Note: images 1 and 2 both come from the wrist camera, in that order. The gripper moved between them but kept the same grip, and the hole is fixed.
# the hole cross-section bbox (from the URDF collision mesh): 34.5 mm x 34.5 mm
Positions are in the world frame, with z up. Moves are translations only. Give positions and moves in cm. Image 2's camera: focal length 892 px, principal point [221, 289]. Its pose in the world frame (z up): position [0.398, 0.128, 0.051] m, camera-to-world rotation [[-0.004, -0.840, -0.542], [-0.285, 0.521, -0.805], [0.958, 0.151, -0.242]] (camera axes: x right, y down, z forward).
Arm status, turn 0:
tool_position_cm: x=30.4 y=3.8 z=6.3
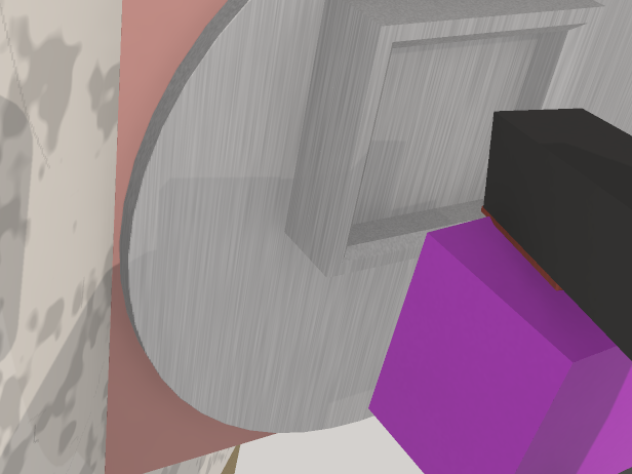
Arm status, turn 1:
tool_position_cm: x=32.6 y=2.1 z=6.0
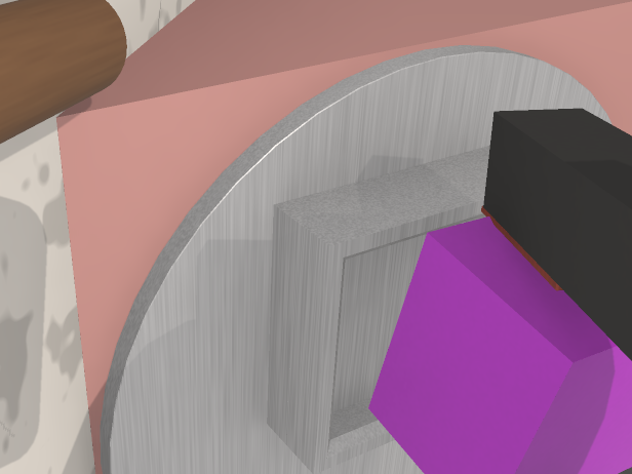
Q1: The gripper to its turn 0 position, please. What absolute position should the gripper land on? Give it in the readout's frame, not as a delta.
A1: x=30.4 y=3.8 z=6.3
